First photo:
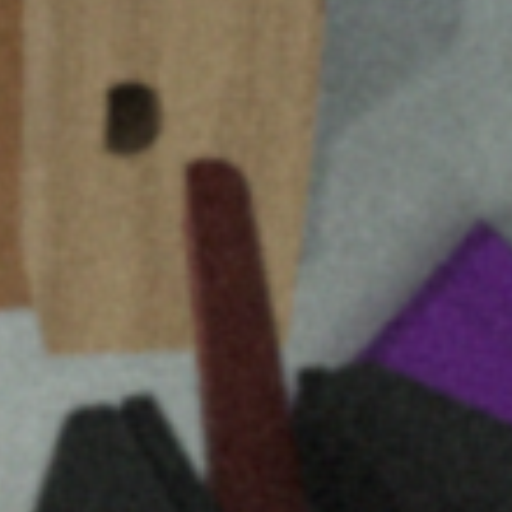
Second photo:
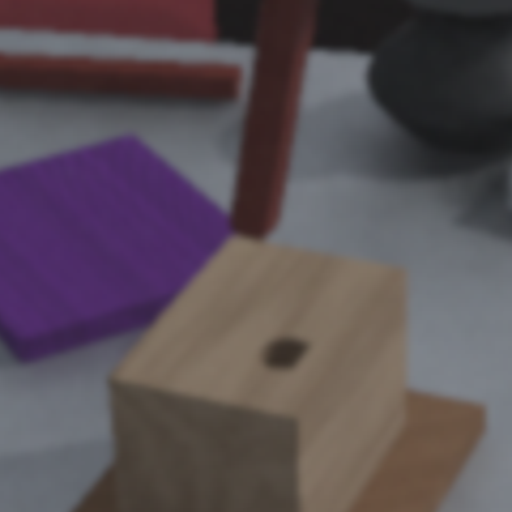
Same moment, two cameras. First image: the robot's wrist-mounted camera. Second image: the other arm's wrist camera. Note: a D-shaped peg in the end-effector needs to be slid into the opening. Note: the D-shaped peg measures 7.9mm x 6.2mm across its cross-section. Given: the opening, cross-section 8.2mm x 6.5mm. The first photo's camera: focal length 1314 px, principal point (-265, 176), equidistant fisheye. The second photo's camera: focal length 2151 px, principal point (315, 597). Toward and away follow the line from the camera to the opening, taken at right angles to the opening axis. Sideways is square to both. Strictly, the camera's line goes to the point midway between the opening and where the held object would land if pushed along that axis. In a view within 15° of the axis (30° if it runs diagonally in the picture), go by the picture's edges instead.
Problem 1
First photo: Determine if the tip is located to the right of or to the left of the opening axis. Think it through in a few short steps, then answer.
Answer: Tip at (207, 195), opening at (128, 119)
Gap along the axis ≈ 19.2 mm
Pushed straight in, it lands at (164, 117)
Its miss has a component of 31.7 px right
Scale that way ≈ 9.53 px/mm
Offset = 31.7 / 9.53 = 3.3 mm
=> right
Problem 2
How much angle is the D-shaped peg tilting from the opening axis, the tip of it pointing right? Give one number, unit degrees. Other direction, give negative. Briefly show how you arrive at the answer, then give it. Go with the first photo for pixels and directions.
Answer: Tip at (207, 195)
30 mm back along its center line: (235, 403)
If it were straight, that would be at (302, 373)
The difference has a component of 72.9 px left
At about 13.88 px/mm, that's 72.9 / 13.88 = 5.3 mm
Its tail end leans asin(5.3 / 30) = 10° that way, so its tip points right
=> 10
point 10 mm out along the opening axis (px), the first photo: (148, 157)
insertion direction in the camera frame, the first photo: [0.09, -0.41, 0.91]
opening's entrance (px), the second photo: (285, 353)
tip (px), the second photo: (256, 227)
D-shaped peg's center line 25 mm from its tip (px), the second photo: (284, 53)
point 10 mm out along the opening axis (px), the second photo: (284, 291)
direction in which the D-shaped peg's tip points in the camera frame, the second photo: [-0.16, 0.79, 0.59]
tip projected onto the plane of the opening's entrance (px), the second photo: (260, 348)
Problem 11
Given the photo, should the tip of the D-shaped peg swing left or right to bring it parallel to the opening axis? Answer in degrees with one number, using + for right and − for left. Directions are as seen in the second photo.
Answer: 10
